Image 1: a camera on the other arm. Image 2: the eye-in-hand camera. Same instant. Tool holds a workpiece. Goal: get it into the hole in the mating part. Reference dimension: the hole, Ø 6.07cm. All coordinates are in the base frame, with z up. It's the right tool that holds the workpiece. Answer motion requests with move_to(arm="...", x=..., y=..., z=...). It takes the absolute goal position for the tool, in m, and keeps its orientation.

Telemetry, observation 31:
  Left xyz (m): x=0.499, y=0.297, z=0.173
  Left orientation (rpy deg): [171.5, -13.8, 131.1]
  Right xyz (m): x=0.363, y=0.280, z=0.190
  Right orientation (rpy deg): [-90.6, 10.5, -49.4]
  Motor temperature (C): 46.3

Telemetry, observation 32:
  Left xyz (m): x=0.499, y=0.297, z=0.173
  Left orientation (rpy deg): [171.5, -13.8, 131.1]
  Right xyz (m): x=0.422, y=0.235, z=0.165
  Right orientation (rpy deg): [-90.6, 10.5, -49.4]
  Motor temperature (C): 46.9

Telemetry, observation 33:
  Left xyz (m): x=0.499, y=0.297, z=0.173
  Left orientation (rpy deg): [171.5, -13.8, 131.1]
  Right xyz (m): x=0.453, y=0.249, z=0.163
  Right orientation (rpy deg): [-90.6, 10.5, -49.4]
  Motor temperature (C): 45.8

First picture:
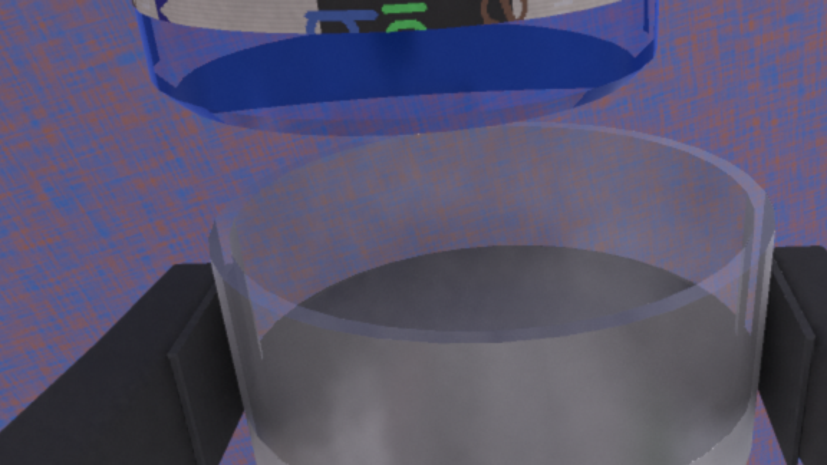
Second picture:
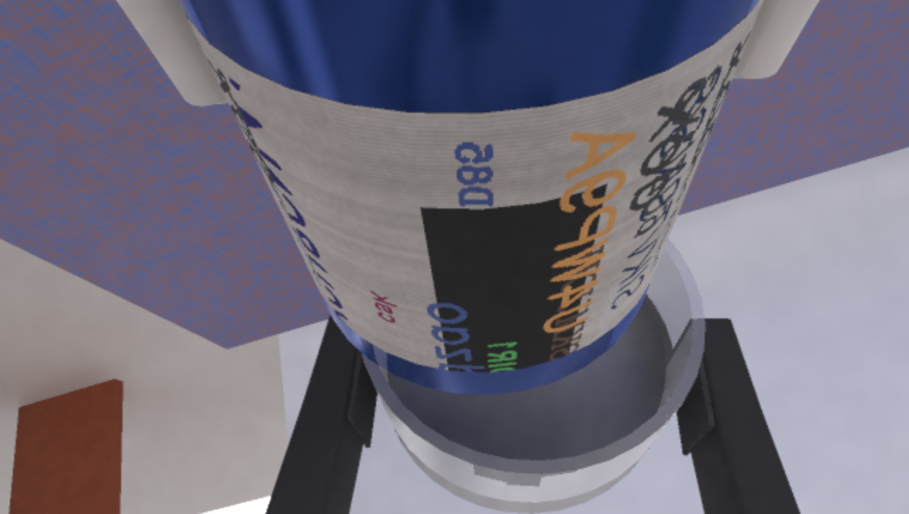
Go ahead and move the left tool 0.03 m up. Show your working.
Now at x=0.499, y=0.297, z=0.173
Move by x=0.000, y=0.000, z=0.030
x: 0.499 + 0.000 = 0.499
y: 0.297 + 0.000 = 0.297
z: 0.173 + 0.030 = 0.203
Final answer: move_to(arm="left", x=0.499, y=0.297, z=0.203)
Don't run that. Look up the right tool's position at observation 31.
x=0.363, y=0.280, z=0.190
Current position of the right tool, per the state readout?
x=0.453, y=0.249, z=0.163
